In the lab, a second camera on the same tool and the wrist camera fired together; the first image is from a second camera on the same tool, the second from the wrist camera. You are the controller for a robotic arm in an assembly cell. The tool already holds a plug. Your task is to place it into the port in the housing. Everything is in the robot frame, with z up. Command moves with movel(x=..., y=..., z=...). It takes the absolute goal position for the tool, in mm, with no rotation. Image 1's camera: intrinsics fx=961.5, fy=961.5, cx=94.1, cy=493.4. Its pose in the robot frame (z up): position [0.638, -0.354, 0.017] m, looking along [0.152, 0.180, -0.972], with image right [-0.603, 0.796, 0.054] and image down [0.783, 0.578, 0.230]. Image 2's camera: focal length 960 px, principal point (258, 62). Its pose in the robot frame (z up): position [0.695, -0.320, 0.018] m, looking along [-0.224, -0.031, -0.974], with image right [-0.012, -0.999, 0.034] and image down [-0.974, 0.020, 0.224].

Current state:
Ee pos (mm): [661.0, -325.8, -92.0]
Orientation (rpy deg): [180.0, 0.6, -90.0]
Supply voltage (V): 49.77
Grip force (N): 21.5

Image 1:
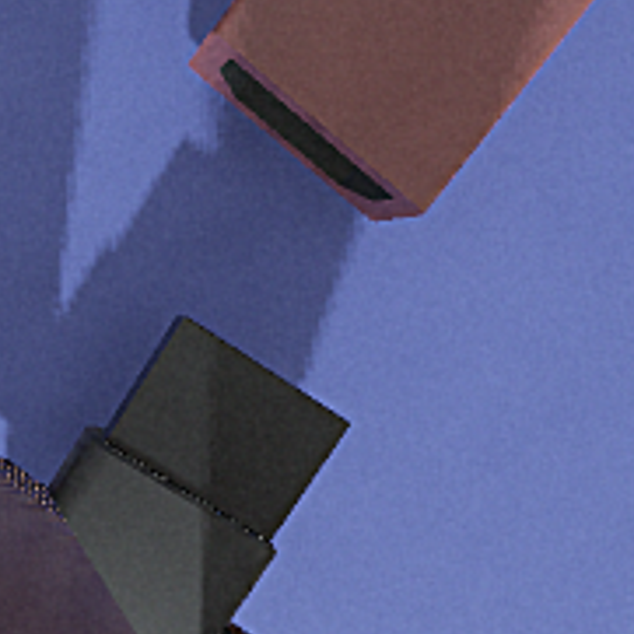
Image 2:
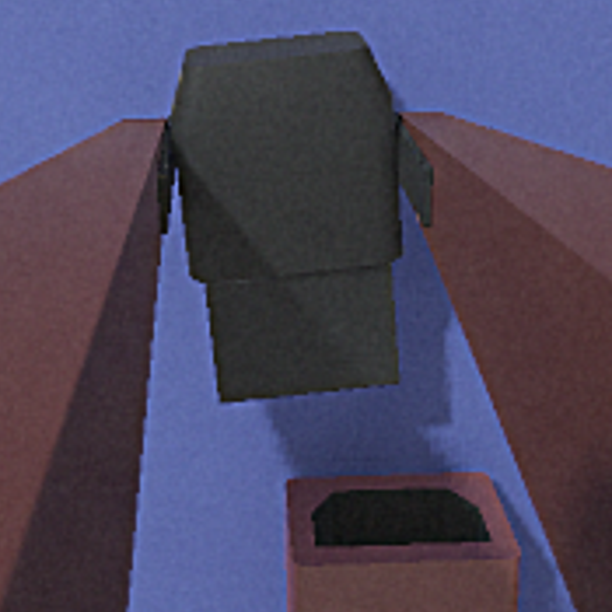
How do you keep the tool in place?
movel(x=661.0, y=-325.8, z=-92.0)
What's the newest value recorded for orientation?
[180.0, 0.6, -90.0]
